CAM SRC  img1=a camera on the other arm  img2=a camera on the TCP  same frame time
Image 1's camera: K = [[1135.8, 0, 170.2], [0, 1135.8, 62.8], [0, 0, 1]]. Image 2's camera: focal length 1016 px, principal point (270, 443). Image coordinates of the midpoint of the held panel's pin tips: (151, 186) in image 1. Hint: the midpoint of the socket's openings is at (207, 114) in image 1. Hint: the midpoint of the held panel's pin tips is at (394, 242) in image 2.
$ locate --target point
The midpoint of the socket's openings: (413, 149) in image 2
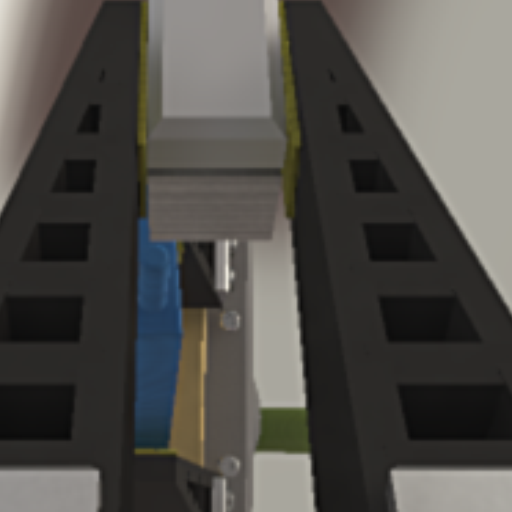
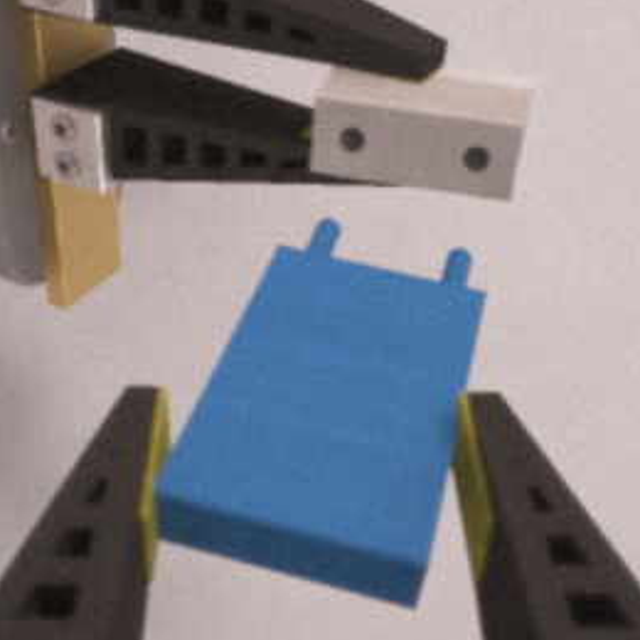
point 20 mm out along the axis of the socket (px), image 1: (203, 193)
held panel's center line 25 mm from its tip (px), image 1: (146, 266)
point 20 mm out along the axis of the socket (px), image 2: (393, 200)
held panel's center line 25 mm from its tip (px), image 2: (363, 329)
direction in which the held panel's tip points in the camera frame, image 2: [0.27, -0.64, 0.72]
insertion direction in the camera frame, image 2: [0.26, -0.61, 0.75]
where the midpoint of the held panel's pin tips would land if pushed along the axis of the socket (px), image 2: (413, 190)
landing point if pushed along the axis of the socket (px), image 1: (148, 108)
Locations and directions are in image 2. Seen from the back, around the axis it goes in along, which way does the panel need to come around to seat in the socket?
Counterclockwise
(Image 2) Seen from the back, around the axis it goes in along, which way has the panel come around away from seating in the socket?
Clockwise
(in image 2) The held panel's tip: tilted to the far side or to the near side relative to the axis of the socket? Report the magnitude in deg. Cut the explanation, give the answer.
near side, 2 degrees
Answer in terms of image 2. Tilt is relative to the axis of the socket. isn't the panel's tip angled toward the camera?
yes
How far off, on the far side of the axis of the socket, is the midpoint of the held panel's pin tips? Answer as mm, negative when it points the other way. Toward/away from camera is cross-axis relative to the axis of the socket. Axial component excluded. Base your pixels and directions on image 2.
7.0
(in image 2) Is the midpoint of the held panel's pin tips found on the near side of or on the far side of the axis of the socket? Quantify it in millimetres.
far side, 7.0 mm
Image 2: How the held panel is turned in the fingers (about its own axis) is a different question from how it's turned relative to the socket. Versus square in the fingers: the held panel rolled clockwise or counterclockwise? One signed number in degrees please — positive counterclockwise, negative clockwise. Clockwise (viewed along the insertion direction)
-5
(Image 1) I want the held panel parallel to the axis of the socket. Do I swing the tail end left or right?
right
